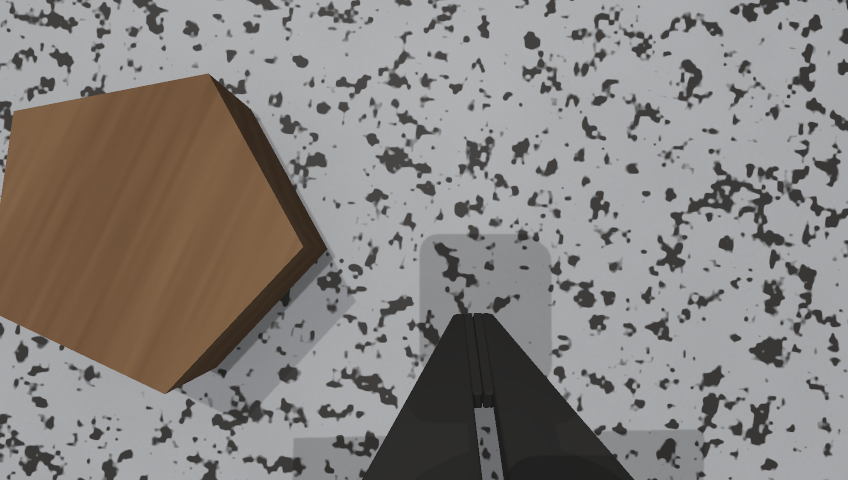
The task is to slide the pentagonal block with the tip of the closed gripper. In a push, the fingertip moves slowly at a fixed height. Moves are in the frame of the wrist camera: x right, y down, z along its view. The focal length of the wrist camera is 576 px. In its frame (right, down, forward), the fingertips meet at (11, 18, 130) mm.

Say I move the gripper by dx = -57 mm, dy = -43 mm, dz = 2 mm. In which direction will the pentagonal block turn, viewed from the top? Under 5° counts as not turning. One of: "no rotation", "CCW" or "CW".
CCW
